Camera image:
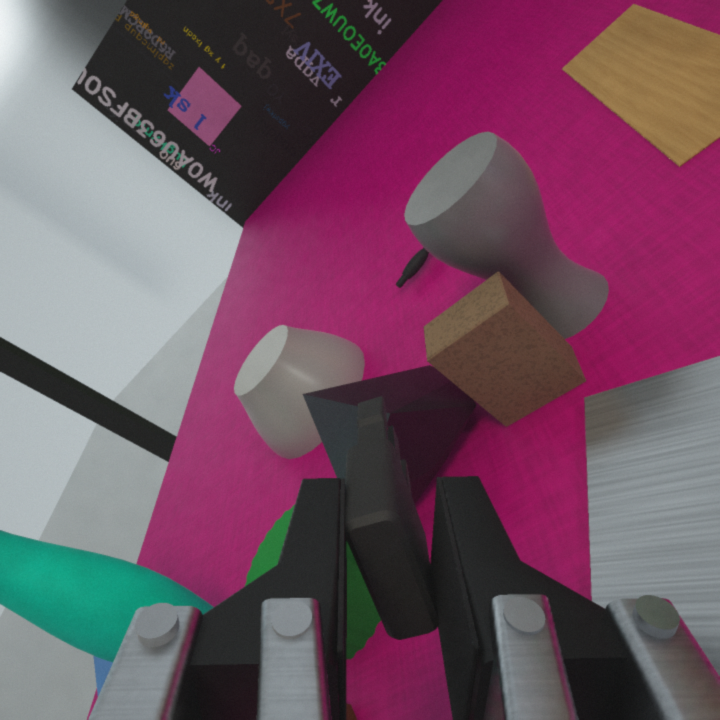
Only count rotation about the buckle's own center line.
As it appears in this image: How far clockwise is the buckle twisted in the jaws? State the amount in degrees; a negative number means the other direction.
-18
